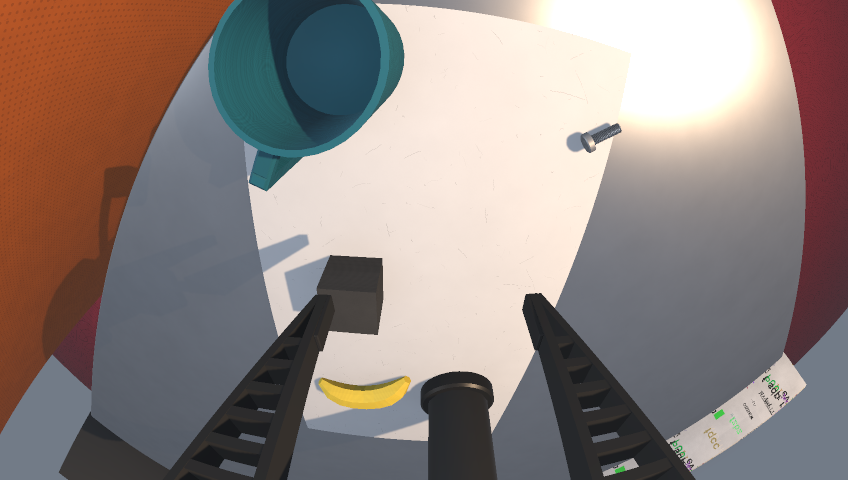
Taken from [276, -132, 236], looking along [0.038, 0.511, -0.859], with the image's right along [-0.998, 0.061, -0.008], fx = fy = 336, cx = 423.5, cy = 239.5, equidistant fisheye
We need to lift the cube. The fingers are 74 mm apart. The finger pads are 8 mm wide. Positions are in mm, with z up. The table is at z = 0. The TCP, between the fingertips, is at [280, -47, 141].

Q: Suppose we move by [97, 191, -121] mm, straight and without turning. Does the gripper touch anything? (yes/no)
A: no
